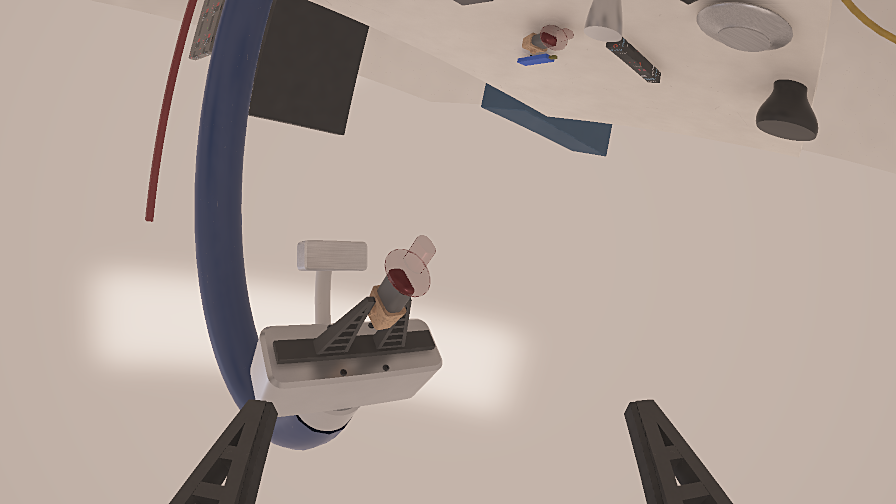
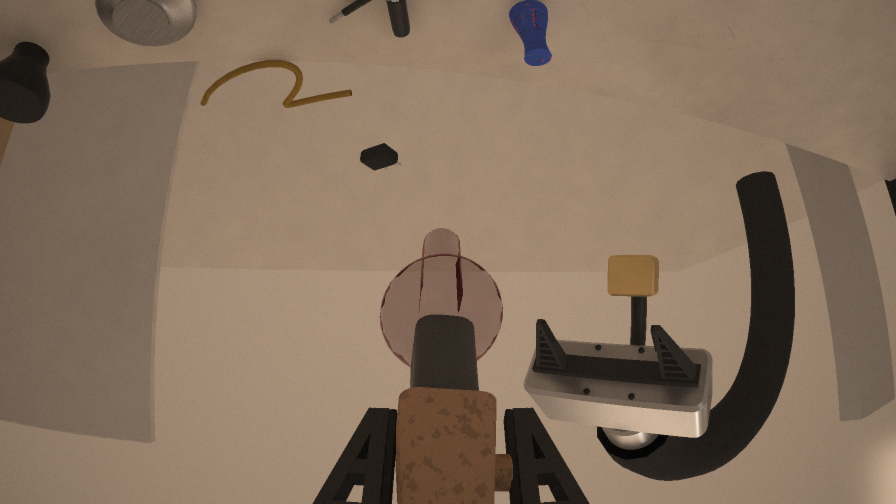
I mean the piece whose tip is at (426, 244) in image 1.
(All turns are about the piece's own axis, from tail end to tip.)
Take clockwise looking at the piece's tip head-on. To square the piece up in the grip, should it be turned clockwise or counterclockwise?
clockwise

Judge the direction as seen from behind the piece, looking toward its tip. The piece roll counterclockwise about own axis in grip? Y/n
no

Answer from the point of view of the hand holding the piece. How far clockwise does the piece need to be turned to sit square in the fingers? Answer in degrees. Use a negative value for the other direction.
-8
